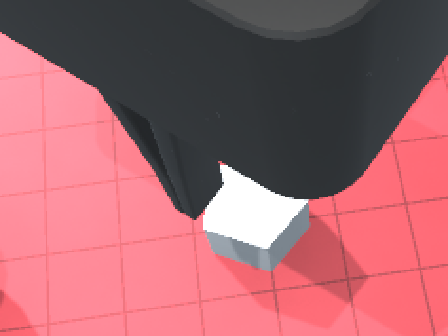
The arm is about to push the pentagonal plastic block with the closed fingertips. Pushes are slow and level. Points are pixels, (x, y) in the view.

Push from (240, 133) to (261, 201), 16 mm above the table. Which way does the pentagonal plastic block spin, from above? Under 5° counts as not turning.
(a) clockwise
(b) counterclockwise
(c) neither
a
